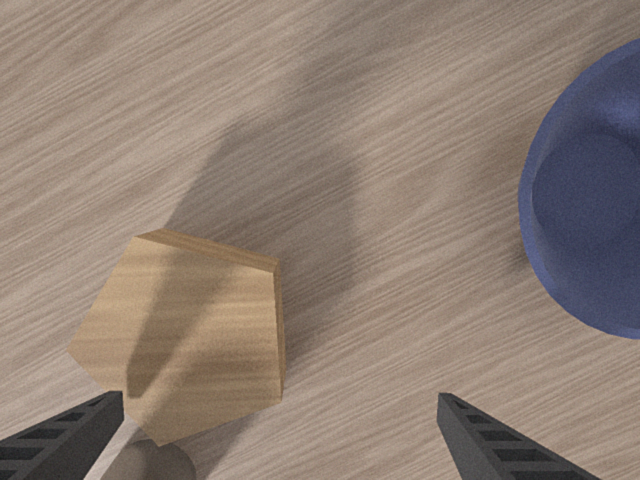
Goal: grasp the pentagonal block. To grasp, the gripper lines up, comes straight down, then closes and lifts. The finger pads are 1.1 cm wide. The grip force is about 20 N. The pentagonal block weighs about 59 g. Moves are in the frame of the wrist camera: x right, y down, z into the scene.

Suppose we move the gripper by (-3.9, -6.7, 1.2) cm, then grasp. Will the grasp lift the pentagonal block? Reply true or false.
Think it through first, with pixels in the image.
Open fingertips: (37, 215) and (326, 220)
Their height above the table: 0.6 cm
Way in: clear.
The fingers overlap it by 1.9 cm from their tips.
They meet a corner or a slope.
That's too steep for friction to hold.
Answer: false

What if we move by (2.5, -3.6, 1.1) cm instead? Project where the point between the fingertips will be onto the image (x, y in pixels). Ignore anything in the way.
(350, 299)

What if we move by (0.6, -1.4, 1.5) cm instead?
(301, 354)
